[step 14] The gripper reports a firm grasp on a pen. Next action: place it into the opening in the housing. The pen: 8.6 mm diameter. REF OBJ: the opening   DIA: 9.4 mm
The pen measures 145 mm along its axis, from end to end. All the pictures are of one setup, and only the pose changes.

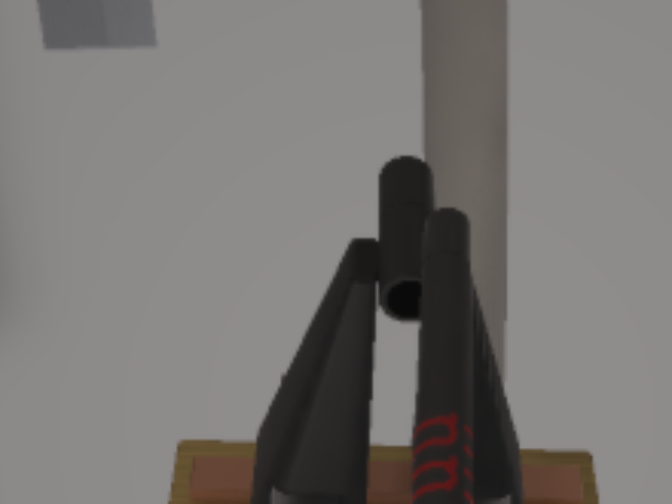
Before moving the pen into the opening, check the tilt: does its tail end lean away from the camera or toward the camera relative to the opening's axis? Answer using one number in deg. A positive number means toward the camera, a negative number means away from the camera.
0.0
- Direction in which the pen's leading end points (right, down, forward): [0.02, -0.71, 0.70]

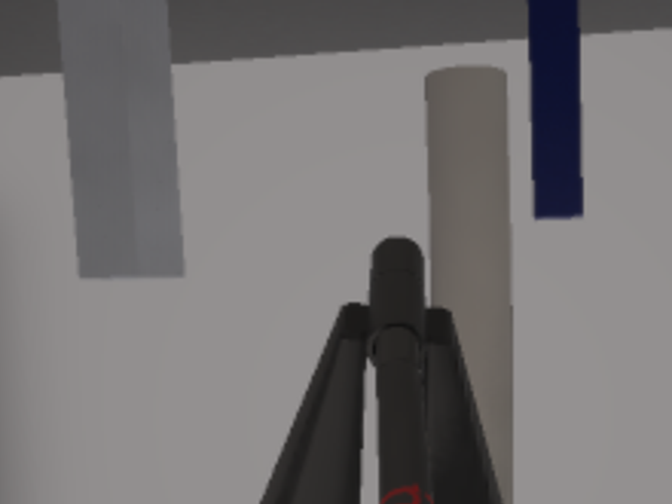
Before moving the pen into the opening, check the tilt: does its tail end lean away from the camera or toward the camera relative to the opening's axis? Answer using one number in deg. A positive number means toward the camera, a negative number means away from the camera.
0.1
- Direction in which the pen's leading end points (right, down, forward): [-0.06, -0.54, 0.84]

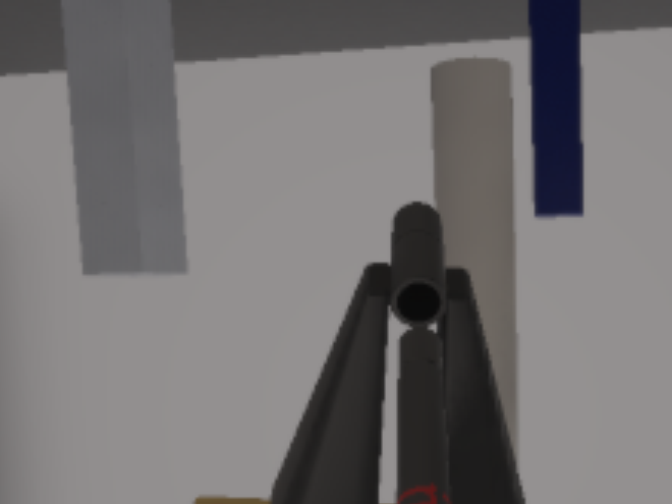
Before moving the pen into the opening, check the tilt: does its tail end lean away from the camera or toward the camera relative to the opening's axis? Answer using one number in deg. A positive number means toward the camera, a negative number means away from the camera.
0.0
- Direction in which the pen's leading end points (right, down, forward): [-0.02, -0.54, 0.84]

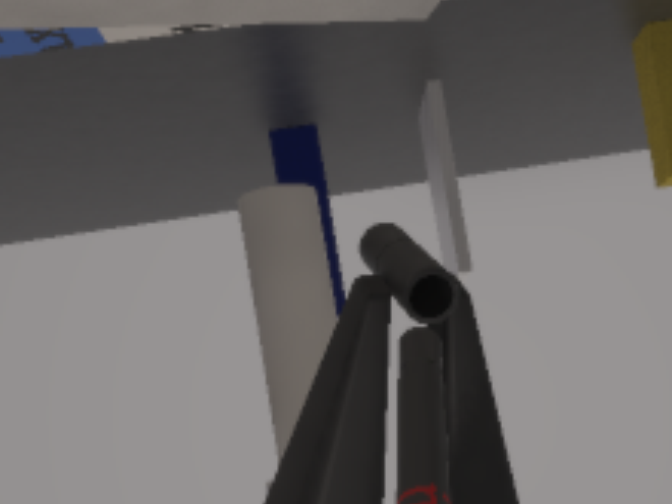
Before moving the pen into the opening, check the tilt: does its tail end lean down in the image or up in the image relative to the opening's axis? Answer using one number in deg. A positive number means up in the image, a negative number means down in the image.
-9.0
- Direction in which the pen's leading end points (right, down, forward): [-0.02, -0.54, 0.84]

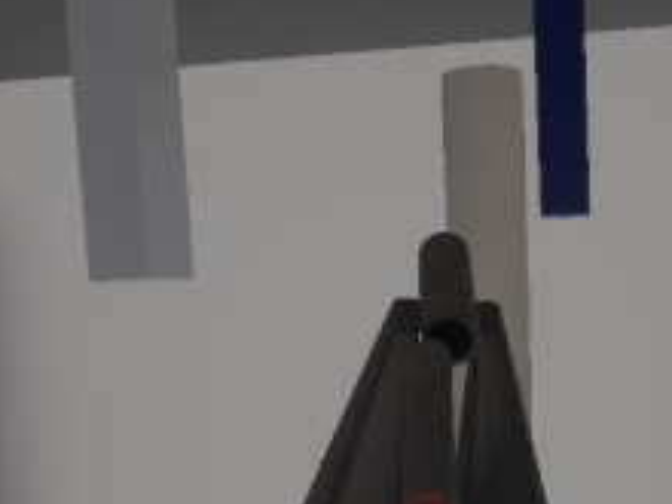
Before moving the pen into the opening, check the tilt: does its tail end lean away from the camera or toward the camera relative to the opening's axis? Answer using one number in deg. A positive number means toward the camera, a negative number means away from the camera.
1.4
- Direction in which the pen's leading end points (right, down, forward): [0.00, -0.52, 0.86]

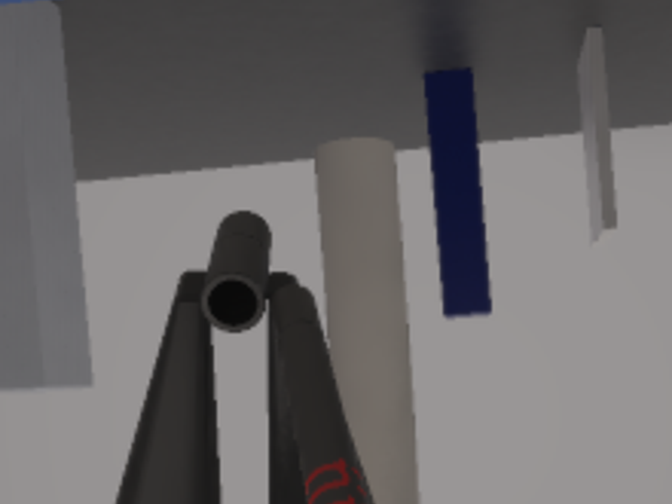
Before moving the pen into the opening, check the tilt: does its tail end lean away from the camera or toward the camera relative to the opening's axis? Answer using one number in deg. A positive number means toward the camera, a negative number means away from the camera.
-9.9
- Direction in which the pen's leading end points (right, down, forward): [-0.22, -0.60, 0.77]
